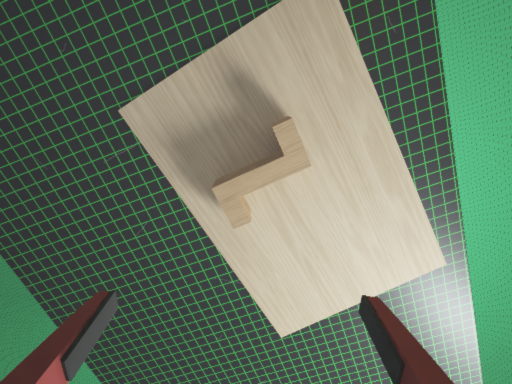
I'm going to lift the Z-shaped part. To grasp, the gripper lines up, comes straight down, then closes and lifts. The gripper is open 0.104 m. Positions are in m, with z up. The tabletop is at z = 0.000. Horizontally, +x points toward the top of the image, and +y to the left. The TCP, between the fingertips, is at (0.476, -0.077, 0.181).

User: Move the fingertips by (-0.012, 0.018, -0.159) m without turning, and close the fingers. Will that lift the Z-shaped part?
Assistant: Yes
